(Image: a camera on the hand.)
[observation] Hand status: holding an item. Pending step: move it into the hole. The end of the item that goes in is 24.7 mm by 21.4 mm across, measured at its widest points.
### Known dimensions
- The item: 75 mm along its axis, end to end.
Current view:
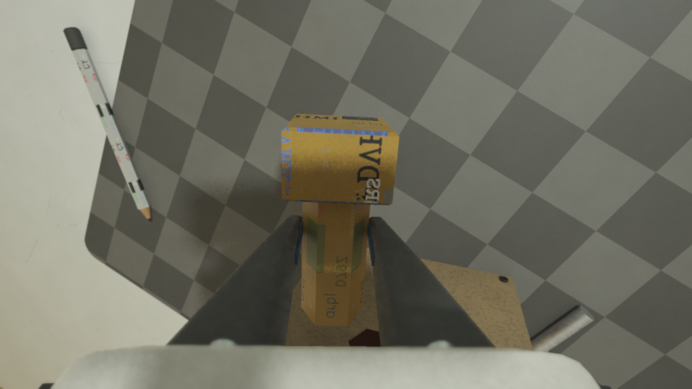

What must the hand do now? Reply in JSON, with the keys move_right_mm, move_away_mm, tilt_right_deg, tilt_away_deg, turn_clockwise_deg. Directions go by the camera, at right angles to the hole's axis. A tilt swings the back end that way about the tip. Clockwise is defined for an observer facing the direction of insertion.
{"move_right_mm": 20.0, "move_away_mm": -1.4, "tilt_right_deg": 2, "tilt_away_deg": -2, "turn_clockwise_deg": 17}
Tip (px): (331, 307)
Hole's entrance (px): (376, 346)
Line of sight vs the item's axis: 53°
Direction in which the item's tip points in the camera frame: [-0.05, 0.94, 0.33]
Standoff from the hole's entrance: 16 mm
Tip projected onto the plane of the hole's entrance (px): (329, 338)
